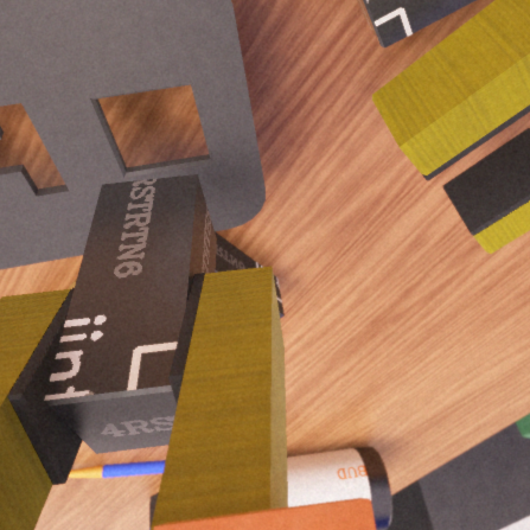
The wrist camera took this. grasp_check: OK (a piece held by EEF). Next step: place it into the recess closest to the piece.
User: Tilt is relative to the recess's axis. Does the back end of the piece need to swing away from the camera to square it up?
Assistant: No
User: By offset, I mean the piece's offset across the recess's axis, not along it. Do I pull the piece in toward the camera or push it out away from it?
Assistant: Pull it in toward the camera, 5.1 mm.
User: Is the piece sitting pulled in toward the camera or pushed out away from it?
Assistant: Pushed out away from the camera, 5.1 mm.
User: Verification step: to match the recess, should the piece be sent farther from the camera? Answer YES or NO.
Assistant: NO
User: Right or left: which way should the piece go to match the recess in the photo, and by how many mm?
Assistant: Left, 1.7 mm
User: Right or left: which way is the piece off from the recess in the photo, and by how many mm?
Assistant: Right, 1.7 mm
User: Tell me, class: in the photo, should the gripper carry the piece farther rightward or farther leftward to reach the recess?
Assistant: It should carry it farther leftward.
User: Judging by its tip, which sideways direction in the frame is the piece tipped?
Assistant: Right
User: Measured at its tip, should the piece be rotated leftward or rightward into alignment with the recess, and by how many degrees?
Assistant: Leftward, 5.3°
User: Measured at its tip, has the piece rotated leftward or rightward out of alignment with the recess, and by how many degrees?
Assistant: Rightward, 5.3°
